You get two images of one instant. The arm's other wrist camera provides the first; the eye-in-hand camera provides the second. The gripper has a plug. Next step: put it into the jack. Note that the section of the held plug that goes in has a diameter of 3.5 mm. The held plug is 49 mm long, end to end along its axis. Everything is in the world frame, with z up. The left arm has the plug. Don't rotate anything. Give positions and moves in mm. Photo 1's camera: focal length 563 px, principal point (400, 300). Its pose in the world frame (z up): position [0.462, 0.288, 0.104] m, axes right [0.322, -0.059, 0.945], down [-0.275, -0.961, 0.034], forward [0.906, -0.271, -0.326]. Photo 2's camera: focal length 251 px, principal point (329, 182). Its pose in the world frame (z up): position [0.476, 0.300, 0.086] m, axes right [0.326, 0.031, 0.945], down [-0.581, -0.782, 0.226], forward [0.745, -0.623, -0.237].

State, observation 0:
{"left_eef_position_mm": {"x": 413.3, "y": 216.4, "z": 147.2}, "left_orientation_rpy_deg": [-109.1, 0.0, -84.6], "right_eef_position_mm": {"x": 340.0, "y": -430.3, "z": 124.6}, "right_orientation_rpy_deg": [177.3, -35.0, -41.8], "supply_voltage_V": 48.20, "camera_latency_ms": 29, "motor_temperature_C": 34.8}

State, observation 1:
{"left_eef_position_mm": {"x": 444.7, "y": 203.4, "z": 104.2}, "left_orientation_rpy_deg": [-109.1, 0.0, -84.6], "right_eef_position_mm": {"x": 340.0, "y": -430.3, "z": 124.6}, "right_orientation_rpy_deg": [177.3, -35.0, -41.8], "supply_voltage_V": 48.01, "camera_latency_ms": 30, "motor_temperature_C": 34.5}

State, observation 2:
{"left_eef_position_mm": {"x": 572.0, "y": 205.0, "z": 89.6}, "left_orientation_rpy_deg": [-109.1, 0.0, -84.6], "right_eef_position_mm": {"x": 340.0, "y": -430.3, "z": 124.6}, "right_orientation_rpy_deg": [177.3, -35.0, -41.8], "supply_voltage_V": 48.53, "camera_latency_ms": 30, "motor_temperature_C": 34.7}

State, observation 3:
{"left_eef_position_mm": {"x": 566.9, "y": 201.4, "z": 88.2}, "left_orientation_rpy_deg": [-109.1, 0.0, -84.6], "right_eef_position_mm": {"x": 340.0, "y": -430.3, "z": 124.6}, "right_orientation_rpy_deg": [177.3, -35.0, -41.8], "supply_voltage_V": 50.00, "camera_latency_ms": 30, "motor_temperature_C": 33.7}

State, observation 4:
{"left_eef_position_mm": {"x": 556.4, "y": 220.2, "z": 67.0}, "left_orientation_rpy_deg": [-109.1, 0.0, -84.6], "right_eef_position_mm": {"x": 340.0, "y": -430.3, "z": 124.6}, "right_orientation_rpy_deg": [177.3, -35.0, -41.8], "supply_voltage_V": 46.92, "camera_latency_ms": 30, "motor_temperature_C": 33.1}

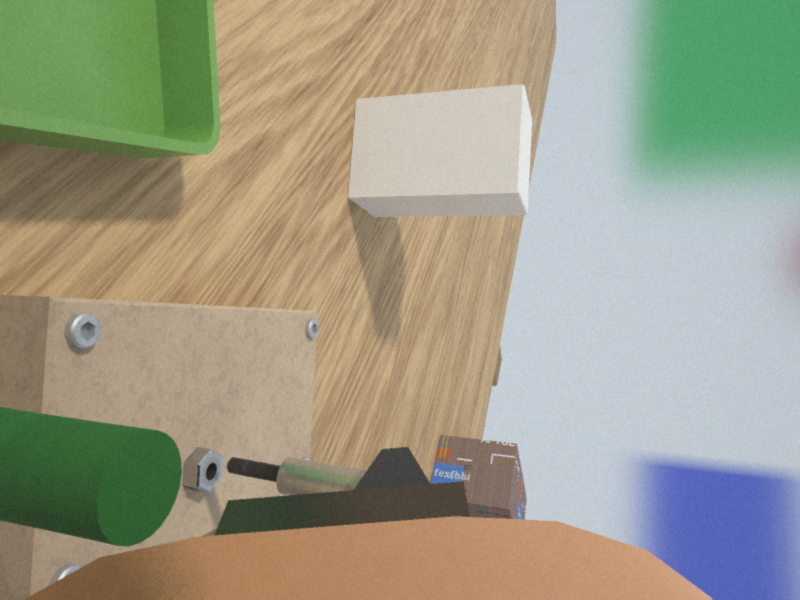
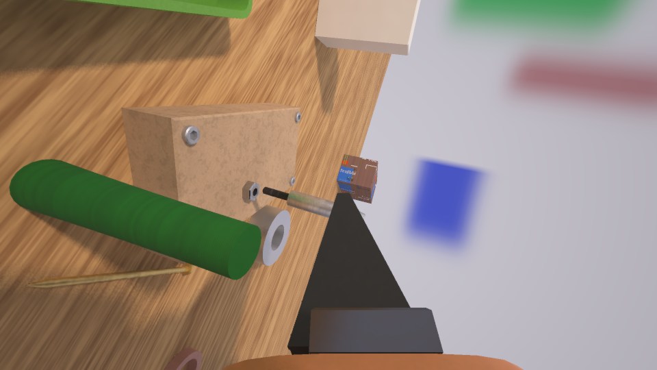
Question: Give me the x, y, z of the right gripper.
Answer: {"x": 340.0, "y": -430.3, "z": 124.6}
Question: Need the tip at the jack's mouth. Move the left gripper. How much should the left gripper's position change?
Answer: {"x": -1.2, "y": -1.6, "z": -4.3}
